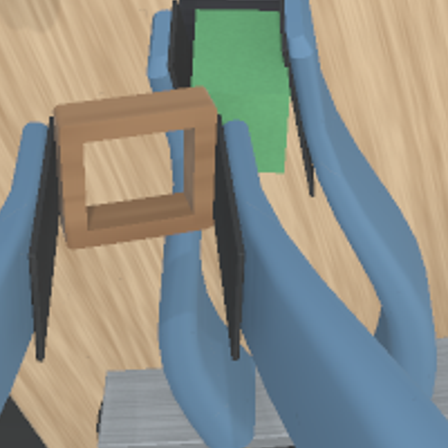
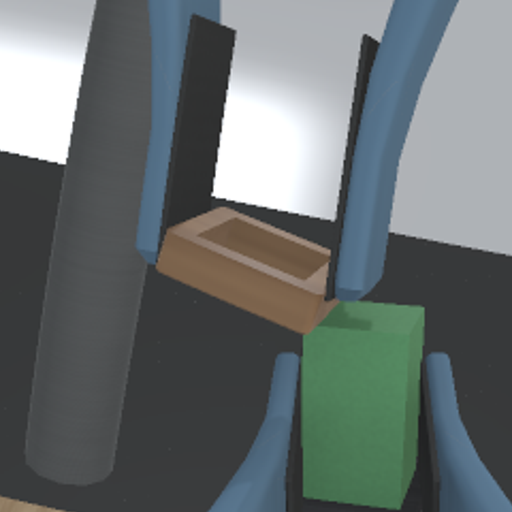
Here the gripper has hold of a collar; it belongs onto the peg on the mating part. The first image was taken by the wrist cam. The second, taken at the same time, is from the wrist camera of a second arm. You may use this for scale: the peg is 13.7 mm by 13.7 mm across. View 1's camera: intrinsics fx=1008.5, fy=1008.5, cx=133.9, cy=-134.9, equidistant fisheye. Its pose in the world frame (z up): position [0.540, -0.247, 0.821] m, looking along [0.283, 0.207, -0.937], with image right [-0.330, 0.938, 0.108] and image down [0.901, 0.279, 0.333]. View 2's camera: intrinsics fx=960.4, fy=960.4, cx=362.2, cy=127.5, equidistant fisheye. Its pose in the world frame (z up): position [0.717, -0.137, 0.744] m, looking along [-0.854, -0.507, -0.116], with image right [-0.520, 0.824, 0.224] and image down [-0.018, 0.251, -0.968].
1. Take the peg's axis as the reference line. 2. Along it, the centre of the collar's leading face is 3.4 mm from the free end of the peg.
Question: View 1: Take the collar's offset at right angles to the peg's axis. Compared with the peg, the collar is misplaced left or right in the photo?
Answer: Left

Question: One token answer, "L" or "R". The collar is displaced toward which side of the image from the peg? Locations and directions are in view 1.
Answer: L

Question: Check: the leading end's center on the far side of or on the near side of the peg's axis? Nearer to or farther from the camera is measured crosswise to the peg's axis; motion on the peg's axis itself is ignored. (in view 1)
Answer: far side

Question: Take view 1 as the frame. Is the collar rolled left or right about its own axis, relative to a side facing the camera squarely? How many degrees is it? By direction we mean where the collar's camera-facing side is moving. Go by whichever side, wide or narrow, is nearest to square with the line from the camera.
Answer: 16° right

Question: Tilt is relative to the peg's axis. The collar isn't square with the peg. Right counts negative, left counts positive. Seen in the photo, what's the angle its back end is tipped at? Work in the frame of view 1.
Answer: -17°

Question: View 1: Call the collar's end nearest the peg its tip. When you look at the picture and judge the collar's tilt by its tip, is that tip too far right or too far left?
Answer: The tip is too far left.
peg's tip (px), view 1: [238, 134]
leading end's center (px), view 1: [131, 157]
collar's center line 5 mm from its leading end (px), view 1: [139, 178]
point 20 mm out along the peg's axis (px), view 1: [239, 224]
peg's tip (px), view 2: [366, 315]
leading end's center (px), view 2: [254, 284]
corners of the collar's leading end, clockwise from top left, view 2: [152, 270], [211, 240], [345, 296], [306, 337]
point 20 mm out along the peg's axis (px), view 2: [372, 166]
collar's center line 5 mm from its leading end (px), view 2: [266, 250]
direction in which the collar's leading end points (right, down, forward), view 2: [-0.33, 0.93, 0.13]
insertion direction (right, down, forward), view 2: [-0.04, 1.00, 0.08]
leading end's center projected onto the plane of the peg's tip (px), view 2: [254, 309]
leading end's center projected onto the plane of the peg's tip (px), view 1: [133, 144]

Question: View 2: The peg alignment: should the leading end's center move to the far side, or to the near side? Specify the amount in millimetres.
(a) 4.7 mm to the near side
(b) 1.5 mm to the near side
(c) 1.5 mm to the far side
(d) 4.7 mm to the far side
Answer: b

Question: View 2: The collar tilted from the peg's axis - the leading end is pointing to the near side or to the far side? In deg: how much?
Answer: 4° to the far side

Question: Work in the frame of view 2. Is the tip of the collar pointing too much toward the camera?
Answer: No
